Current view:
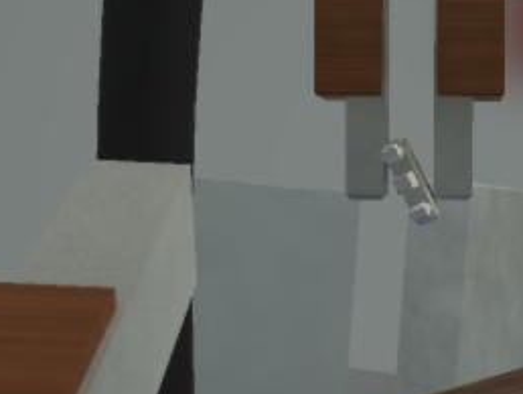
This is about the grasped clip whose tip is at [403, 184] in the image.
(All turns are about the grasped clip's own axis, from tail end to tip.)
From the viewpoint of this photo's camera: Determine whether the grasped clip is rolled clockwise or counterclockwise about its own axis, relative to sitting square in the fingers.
Counterclockwise
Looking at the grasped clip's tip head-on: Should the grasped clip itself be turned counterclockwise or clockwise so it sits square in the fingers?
Clockwise
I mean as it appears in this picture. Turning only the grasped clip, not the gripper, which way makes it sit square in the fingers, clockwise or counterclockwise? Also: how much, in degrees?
26° clockwise
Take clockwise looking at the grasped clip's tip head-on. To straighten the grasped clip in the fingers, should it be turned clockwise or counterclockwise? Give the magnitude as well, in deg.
26° clockwise
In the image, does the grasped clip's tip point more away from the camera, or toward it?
Toward
